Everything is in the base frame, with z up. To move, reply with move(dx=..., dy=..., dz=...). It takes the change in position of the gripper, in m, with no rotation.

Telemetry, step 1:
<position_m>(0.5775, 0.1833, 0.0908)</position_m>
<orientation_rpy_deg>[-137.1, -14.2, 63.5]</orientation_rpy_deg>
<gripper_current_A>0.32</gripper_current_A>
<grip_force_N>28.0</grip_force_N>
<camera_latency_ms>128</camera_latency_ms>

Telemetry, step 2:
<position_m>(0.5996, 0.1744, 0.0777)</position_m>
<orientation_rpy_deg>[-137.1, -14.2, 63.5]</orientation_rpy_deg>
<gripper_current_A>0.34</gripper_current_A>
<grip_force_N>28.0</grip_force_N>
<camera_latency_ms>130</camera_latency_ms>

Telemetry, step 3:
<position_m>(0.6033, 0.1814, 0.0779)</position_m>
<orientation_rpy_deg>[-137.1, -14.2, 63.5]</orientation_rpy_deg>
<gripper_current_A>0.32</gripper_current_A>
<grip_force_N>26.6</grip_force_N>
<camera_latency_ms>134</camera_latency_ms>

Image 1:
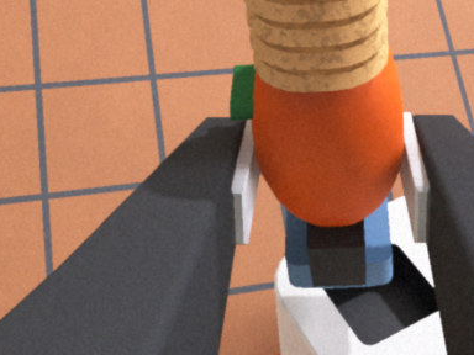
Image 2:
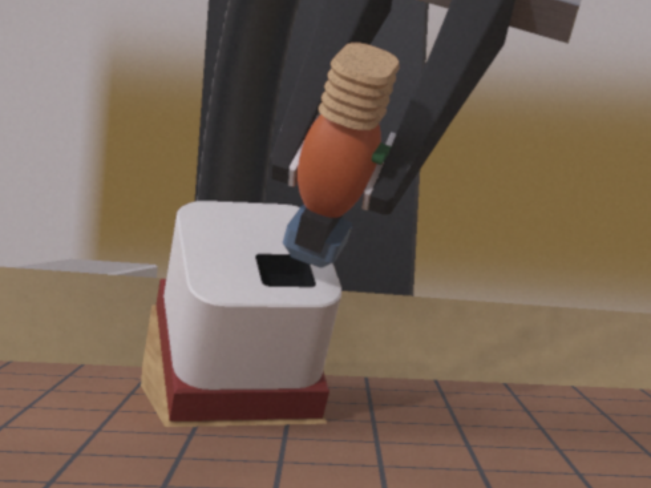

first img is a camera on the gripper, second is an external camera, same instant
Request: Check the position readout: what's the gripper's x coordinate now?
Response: 0.6033

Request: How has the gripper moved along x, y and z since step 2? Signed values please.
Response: (0.0037, 0.0070, 0.0002)

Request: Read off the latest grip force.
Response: 26.6 N
